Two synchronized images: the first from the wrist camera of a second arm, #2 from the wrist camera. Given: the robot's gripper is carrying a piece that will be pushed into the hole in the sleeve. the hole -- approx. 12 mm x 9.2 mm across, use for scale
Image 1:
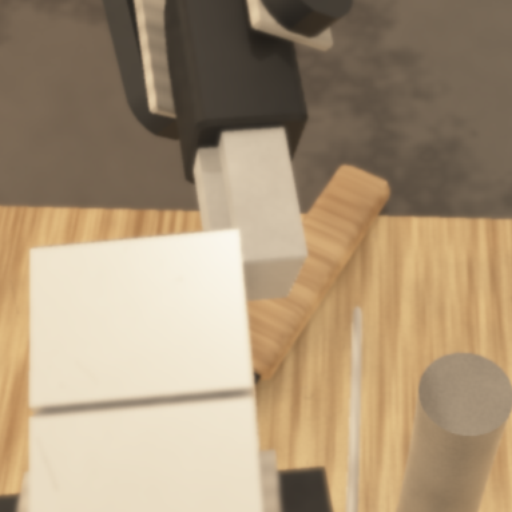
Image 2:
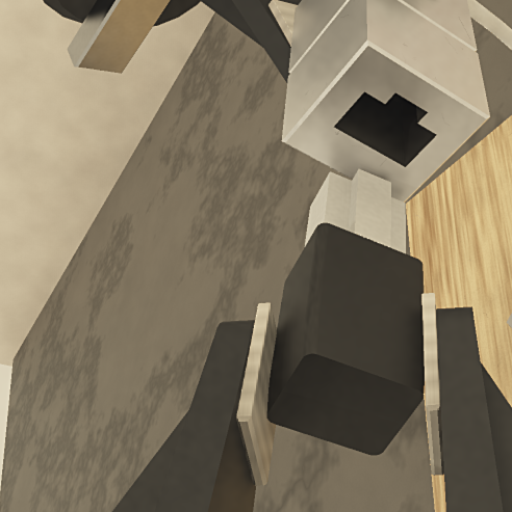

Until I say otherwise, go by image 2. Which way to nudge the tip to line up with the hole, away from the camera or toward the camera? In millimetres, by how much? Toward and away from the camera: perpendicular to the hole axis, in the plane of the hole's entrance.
Toward, 12.1 mm
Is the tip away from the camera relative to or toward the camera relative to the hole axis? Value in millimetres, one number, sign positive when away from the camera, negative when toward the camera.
12.1
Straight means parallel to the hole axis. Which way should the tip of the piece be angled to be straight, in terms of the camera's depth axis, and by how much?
Toward the camera, 7°
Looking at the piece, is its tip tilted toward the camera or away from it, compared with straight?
away
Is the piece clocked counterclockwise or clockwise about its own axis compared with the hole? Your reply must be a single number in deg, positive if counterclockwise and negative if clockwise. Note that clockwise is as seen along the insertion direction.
10
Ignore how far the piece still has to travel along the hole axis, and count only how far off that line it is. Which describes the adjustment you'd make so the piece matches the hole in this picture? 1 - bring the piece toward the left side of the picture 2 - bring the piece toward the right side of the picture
2
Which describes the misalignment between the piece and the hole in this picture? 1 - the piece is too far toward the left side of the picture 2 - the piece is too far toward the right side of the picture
1
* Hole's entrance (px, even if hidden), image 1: (147, 282)
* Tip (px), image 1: (267, 281)
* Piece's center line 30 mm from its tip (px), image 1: (225, 36)
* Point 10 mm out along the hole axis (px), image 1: (143, 196)
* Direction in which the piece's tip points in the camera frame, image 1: [0.15, 0.92, -0.35]
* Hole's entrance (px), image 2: (385, 130)
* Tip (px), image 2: (357, 203)
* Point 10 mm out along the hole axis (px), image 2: (387, 179)
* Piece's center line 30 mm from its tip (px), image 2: (347, 357)
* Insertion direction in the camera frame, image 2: [-0.06, -0.65, 0.76]
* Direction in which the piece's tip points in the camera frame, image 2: [-0.02, -0.55, 0.83]
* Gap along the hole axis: 0.8 mm
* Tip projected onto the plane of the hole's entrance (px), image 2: (357, 199)
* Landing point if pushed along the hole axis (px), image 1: (268, 288)
